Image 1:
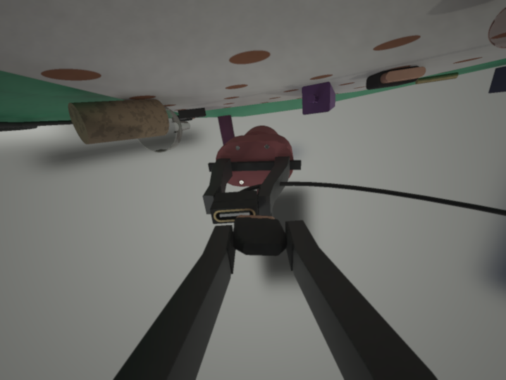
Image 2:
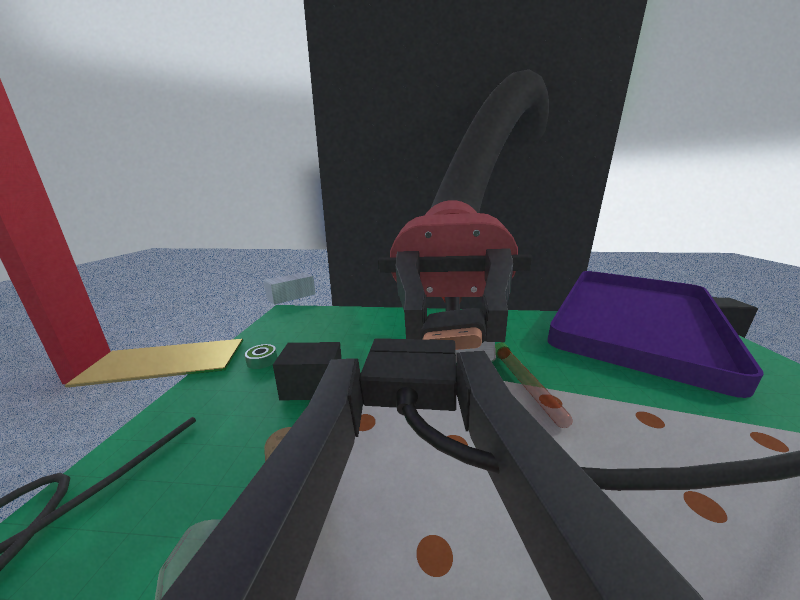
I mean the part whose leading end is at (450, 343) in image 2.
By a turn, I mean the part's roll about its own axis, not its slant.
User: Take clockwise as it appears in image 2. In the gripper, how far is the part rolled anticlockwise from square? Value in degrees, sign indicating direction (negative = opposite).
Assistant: 10.0
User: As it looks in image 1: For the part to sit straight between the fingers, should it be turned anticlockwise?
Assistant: Yes
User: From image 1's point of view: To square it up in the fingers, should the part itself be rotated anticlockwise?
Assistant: Yes
